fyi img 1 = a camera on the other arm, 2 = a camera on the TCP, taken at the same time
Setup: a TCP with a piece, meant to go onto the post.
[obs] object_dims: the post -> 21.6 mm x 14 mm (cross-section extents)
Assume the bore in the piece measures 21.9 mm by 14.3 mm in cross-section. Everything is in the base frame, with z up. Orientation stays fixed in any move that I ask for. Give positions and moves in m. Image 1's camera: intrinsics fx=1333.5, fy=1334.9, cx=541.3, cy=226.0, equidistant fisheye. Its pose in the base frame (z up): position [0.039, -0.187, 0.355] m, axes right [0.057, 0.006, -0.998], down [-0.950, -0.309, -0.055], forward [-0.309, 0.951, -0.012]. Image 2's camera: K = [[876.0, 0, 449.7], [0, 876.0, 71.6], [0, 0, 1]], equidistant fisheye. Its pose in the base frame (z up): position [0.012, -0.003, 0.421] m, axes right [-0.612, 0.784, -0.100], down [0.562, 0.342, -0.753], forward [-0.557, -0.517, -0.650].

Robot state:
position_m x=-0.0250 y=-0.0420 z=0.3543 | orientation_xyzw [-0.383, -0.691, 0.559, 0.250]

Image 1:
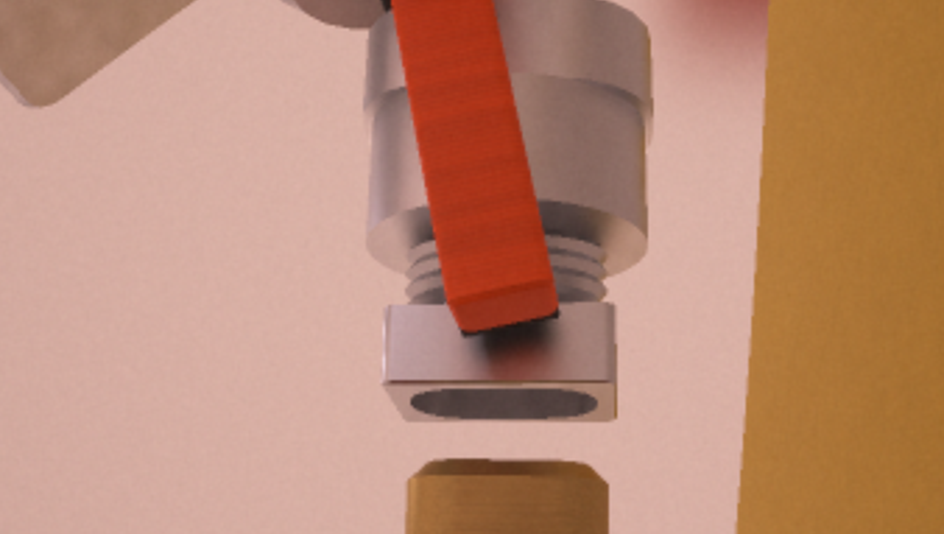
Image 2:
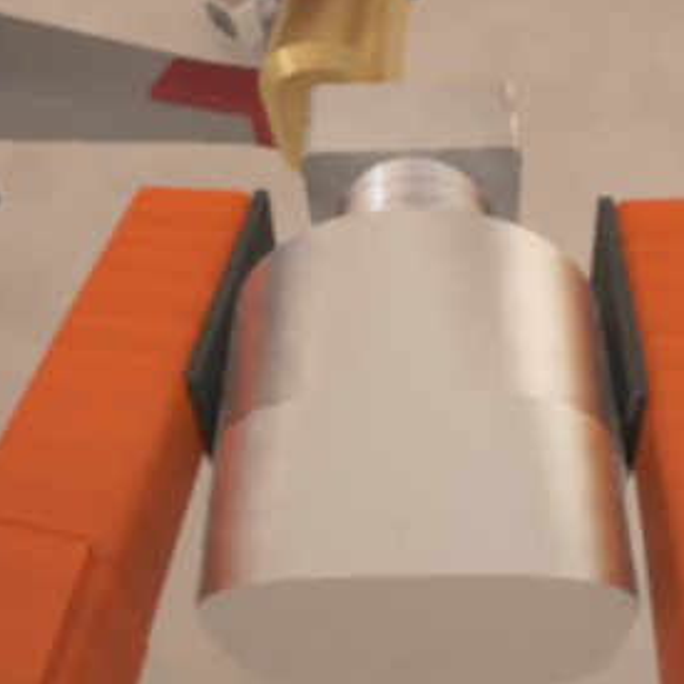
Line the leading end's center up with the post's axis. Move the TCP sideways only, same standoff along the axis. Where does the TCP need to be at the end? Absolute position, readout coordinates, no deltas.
x=-0.0187 y=-0.0502 z=0.3537
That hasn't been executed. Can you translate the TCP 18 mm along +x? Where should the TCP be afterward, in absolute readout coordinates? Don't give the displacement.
x=-0.0070 y=-0.0420 z=0.3543
